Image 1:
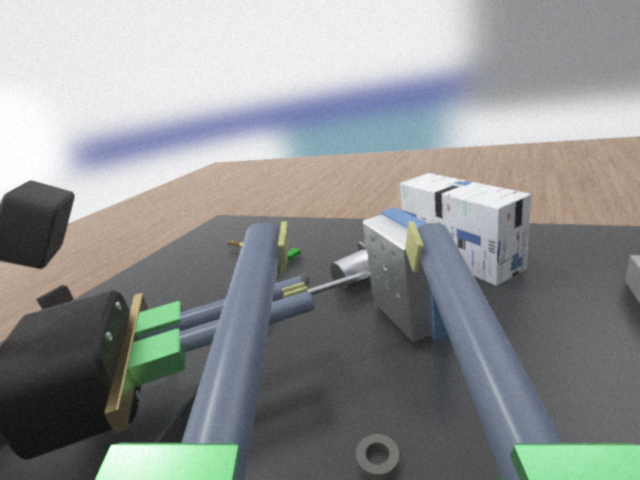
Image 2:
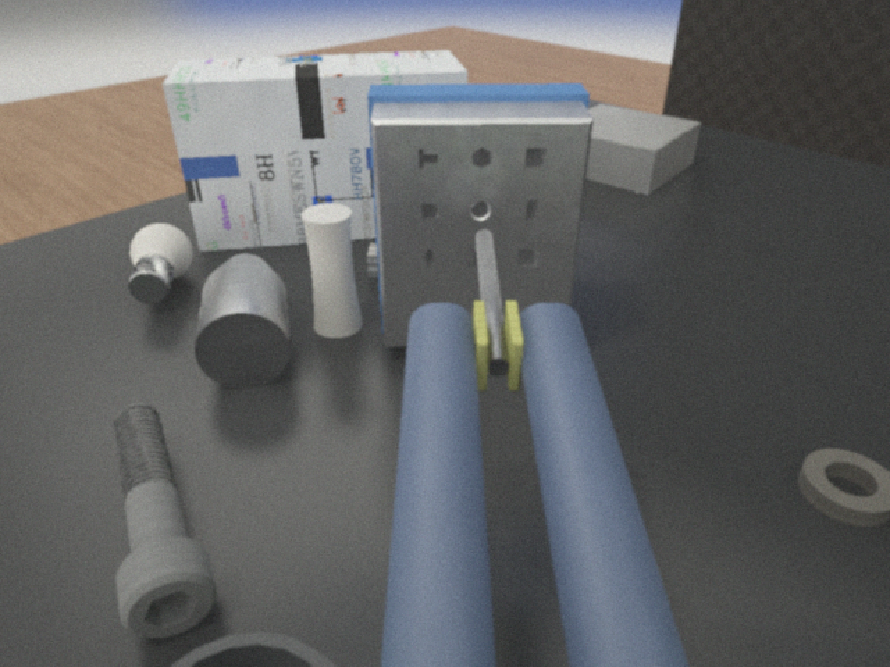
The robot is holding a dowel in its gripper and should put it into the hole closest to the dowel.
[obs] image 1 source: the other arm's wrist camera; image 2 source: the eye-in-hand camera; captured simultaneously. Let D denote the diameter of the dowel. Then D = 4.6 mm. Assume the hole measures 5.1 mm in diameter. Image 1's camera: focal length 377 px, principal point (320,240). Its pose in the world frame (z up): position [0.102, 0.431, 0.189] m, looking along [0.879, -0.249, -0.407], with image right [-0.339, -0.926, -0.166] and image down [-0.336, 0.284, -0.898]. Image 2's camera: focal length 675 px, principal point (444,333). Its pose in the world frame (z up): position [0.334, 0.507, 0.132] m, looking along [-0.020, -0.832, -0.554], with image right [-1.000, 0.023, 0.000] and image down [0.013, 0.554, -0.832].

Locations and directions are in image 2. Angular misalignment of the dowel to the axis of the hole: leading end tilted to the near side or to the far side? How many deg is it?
1° to the far side
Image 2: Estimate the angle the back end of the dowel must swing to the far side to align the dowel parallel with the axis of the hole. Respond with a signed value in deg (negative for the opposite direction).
1
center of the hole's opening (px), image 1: (384,266)
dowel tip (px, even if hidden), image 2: (483,232)
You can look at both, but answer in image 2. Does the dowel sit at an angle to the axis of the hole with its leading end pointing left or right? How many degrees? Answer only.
1° right
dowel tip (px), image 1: (370,272)
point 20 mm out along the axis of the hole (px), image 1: (359,274)
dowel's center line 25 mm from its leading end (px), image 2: (488,276)
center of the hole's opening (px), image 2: (480,210)
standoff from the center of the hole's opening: 11.7 mm
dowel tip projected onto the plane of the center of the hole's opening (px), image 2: (480,215)
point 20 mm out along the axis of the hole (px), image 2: (485,241)
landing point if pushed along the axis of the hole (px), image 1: (385,267)
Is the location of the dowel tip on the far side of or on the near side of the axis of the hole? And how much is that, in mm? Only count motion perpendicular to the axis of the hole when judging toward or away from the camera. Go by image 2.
1.5 mm to the far side
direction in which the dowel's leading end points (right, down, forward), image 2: [0.00, -0.55, 0.84]
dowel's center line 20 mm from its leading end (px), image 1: (344,281)
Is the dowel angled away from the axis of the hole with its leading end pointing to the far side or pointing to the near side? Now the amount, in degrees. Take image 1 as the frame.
1° to the near side
